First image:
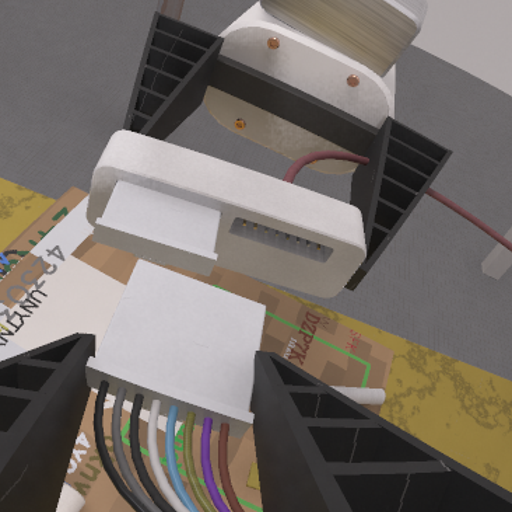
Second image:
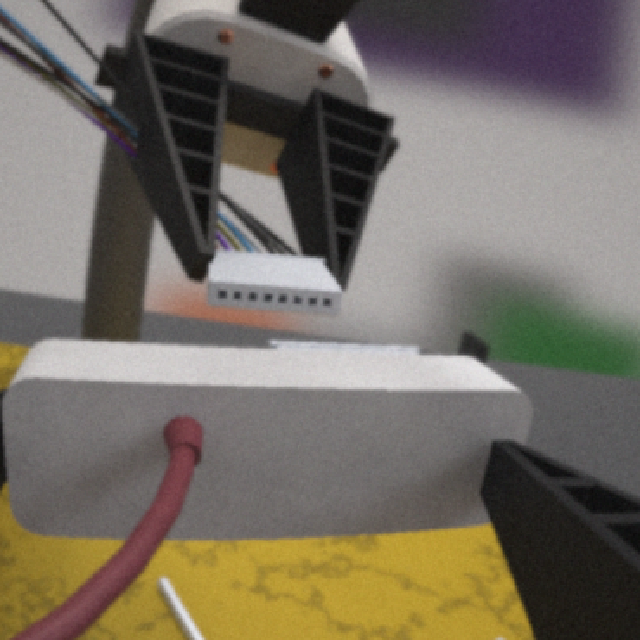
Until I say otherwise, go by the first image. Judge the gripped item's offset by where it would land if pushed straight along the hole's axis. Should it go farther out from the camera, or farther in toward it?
Farther out from the camera, 12.6 mm.
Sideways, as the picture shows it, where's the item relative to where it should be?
Too far left
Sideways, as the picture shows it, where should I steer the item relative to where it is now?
Further right
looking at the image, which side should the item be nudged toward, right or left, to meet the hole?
right
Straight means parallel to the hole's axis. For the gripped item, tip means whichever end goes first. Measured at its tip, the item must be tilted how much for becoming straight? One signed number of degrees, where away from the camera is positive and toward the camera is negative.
-5°
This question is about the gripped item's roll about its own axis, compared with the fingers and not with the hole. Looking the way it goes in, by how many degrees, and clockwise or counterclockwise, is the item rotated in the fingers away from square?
It's rotated 11° clockwise away from square.
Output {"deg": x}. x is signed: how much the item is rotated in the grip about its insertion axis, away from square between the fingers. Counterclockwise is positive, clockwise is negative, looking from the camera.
{"deg": -11}
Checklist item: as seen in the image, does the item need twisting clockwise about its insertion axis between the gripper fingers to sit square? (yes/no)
No
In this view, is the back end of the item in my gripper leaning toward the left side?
Yes
